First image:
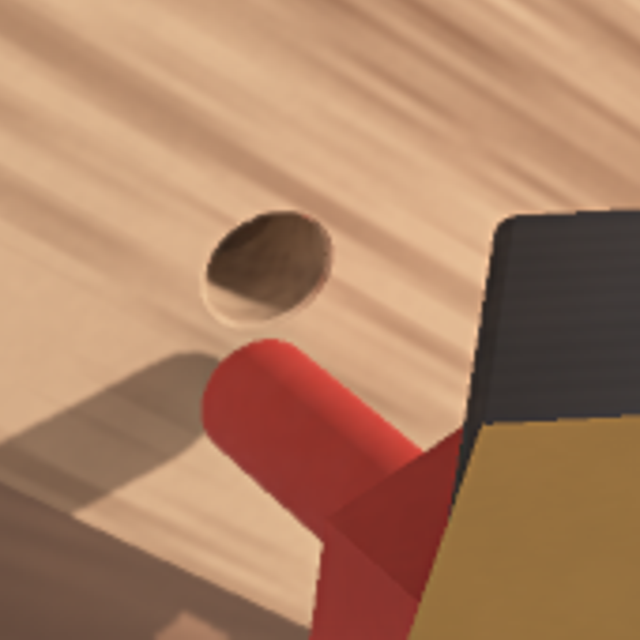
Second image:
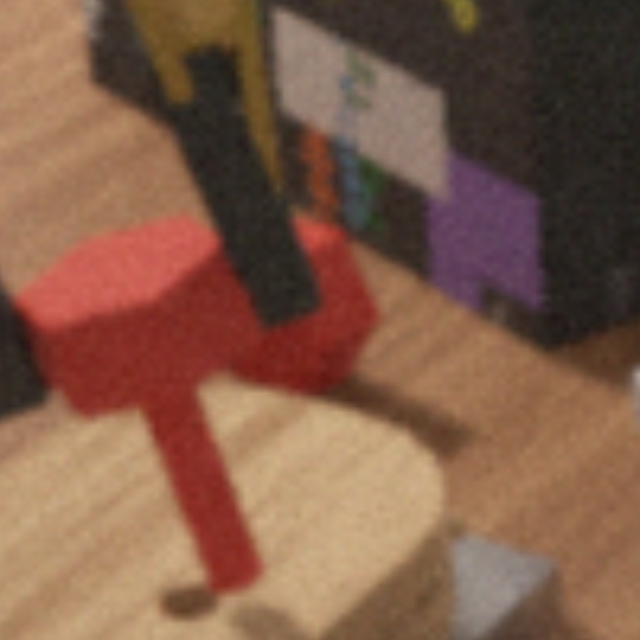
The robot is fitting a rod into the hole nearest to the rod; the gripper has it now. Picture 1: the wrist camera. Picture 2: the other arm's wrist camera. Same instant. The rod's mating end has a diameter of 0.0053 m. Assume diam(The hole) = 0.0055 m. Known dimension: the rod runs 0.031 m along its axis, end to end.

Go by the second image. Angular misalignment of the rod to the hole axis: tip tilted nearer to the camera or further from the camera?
nearer
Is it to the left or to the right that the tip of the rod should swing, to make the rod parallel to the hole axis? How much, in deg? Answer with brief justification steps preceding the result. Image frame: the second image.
Tip at (237, 578)
30 mm back along its center line: (122, 281)
If it were straight, that would be at (189, 282)
The difference has a component of 66.0 px to the left
At about 11.99 px/mm, that's 66.0 / 11.99 = 5.5 mm
Its tail end leans asin(5.5 / 30) = 11° that way, so its tip points to the right
Answer: left, 11°
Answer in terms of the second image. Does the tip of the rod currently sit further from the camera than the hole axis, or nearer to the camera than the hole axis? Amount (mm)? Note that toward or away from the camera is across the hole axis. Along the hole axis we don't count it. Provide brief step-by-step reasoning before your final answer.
The second image: tip at (237, 578), hole at (190, 601)
The first image: tip at (257, 397), hole at (267, 270)
Let g be the gap along the axis, d the offset away from the second image's camera, and s the offset to the right in the second image
s ≈ 4.5 mm
In the second image it looks 1.3 mm out along the axis: 0.83 g + 0.56 d - 0.01 s = 1.3
In the first image it looks -3.2 mm across the axis (right is positive): 0.91 d - 0.42 s = -3.2
Solving: g = 2.6 mm, d = -1.4 mm
Answer: nearer, 1.4 mm
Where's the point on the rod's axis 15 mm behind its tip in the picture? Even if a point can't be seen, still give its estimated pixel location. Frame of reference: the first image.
(420, 537)
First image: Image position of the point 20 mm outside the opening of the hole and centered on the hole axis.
(443, 545)
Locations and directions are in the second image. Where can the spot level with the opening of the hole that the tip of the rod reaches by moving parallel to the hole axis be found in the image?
(241, 601)
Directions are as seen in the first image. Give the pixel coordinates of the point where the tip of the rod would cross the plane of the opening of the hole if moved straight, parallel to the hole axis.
(238, 364)
